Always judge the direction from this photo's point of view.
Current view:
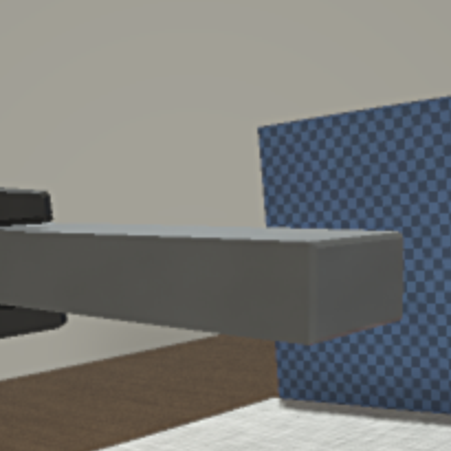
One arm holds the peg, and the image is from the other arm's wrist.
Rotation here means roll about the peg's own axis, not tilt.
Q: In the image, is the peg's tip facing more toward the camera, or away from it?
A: Toward

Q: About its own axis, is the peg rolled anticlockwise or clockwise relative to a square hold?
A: Clockwise
